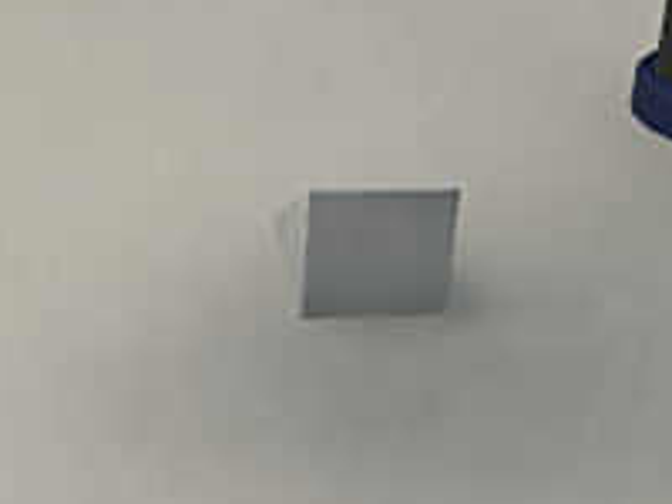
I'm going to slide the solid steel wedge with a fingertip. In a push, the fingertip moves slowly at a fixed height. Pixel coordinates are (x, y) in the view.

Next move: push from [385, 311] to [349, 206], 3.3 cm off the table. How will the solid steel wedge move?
It slides, and turns clockwise by about 15° (seen from above).
